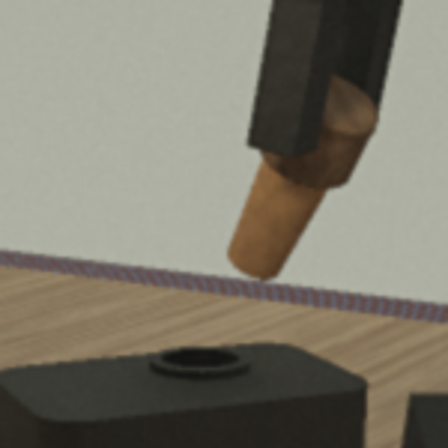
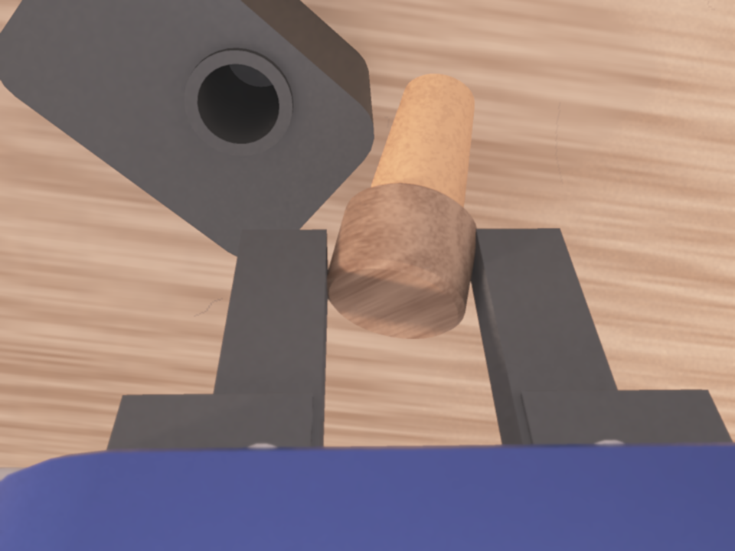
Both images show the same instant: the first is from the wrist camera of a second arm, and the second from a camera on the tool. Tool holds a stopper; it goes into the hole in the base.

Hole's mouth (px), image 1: (200, 358)
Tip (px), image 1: (253, 261)
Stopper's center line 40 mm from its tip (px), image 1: (321, 119)
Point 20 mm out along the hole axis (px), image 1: (201, 265)
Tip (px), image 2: (438, 101)
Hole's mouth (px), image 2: (238, 104)
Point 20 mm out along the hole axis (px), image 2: (225, 136)
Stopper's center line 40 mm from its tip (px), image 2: (399, 276)
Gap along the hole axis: 0.014 m
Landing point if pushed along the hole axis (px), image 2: (431, 81)
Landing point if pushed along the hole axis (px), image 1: (252, 319)
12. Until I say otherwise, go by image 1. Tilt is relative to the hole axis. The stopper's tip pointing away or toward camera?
away
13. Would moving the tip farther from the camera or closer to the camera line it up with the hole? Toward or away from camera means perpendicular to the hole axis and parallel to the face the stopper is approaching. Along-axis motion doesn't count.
Closer
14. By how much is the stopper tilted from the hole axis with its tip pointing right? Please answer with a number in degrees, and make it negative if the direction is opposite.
-20
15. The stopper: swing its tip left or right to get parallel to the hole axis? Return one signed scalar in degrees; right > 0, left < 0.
20
